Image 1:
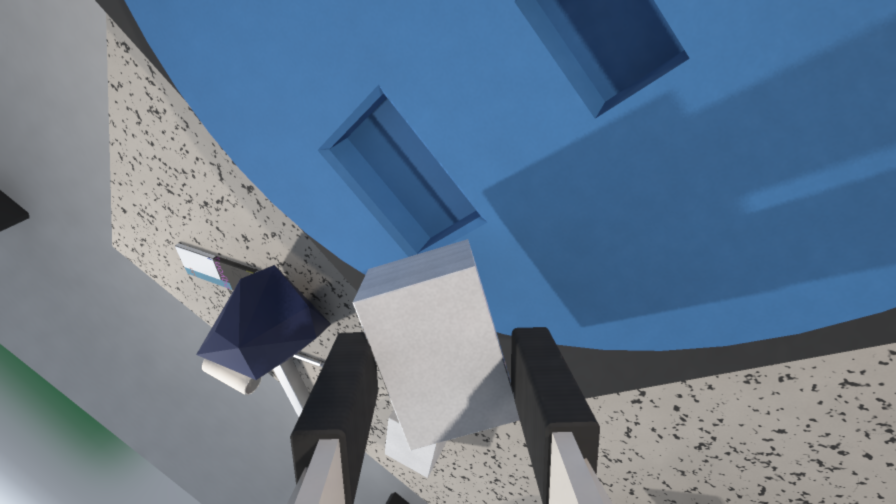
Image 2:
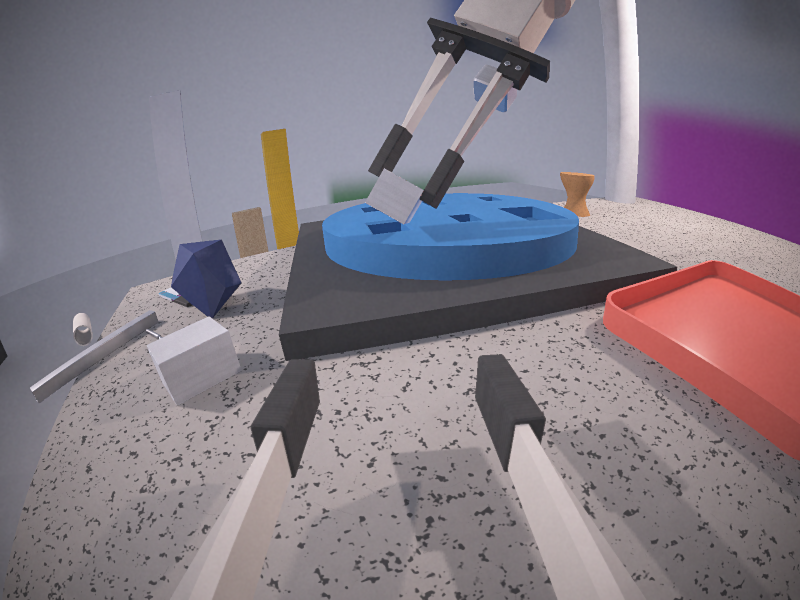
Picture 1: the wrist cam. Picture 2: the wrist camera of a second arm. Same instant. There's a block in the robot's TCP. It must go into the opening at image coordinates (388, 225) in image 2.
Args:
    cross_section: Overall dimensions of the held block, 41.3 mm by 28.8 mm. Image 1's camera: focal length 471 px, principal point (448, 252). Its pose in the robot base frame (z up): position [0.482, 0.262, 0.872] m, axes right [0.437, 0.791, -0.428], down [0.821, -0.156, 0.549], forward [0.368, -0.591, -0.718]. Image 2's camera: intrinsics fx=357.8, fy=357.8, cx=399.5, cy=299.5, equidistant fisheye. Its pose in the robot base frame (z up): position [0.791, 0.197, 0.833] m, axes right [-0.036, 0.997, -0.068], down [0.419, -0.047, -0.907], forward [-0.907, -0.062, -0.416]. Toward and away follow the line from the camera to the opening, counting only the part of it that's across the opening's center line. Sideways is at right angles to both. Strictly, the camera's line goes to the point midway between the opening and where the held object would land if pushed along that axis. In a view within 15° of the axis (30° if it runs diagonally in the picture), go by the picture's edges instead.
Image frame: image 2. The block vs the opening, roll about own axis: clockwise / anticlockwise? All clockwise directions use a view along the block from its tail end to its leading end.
clockwise
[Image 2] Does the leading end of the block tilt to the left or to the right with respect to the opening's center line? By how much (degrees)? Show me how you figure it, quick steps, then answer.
Leading end at (388, 213)
20 mm back along its center line: (403, 188)
If it were straight, that would be at (386, 185)
The difference has a component of 16.2 px to the right
At about 1.47 px/mm, that's 16.2 / 1.47 = 11.0 mm
Its tail end leans asin(11.0 / 20) = 33° that way, so its leading end points to the left
So: left, 33°
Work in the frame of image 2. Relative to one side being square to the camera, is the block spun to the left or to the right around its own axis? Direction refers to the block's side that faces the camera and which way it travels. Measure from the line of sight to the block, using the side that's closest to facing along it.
left
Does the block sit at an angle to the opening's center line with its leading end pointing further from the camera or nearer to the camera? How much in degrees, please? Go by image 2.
nearer, 5°
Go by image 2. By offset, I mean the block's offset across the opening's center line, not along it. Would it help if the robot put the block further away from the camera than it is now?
Yes
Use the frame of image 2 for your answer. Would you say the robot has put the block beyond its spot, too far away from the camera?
No
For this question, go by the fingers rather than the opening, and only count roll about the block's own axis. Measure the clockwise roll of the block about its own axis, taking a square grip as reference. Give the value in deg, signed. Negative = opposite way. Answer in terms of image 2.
-16
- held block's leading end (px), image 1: (440, 320)
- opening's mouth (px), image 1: (398, 184)
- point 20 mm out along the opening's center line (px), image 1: (359, 219)
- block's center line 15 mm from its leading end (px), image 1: (440, 344)
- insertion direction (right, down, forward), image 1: [0.43, -0.55, 0.72]
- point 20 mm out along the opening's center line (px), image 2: (386, 201)
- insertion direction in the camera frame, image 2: [0.07, 0.91, 0.42]
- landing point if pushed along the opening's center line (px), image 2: (390, 237)
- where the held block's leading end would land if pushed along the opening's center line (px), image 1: (464, 284)
